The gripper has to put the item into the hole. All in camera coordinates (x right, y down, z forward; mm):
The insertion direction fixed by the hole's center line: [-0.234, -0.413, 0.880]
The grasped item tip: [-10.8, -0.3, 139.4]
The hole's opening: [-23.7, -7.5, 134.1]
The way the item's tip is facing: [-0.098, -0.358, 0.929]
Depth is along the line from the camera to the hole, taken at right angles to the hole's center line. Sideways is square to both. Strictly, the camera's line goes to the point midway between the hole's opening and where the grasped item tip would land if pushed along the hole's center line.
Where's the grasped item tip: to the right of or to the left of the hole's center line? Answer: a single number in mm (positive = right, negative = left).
+10.7

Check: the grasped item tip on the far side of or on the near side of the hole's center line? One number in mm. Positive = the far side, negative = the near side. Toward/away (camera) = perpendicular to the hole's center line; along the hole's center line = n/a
+11.4

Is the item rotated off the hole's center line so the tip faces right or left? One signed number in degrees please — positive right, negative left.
+7

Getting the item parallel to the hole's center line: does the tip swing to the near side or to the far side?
Near side
